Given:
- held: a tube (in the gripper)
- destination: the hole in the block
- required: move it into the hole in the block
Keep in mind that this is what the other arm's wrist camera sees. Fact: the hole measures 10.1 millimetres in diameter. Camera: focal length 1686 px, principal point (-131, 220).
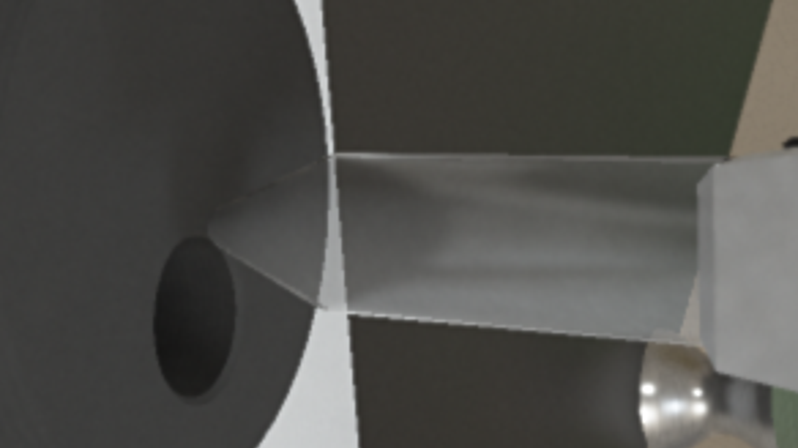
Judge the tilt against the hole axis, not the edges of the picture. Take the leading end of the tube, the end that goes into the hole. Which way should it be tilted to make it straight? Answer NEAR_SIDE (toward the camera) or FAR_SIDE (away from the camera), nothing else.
NEAR_SIDE

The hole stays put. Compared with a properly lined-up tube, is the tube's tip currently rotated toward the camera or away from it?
The tip is rotated 6° away from the camera.

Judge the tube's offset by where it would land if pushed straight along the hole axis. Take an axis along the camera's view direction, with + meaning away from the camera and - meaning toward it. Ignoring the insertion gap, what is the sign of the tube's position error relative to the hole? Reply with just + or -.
-

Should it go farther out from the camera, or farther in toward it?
Farther out from the camera, 1 mm.

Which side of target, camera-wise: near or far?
Near.

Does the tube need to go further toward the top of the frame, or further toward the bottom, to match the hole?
Further toward the bottom

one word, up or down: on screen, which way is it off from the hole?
up
